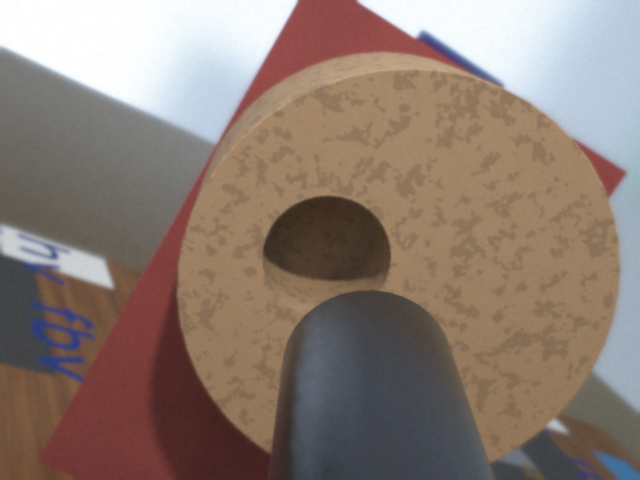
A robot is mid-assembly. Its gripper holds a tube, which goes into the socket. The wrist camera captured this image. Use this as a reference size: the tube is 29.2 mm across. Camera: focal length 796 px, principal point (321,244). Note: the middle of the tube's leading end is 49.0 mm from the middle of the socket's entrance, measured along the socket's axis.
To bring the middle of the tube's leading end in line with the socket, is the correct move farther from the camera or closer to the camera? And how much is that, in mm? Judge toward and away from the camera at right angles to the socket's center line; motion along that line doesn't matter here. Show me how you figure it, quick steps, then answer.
Tip at (367,369), socket at (326,258)
Gap along the axis ≈ 49.0 mm
Pushed straight in, it lands at (342,273)
Its miss has a component of 18.3 px farther from the camera
Scale that way ≈ 4.12 px/mm
Offset = 18.3 / 4.12 = 4.4 mm
Answer: 4.4 mm closer
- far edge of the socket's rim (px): (340,316)
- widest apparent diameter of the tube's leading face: 171 px
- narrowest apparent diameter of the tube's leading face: 153 px
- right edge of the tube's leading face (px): (451,353)
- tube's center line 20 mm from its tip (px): (373,431)
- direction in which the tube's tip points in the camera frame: [0.01, -0.30, 0.95]
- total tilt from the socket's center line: 4°
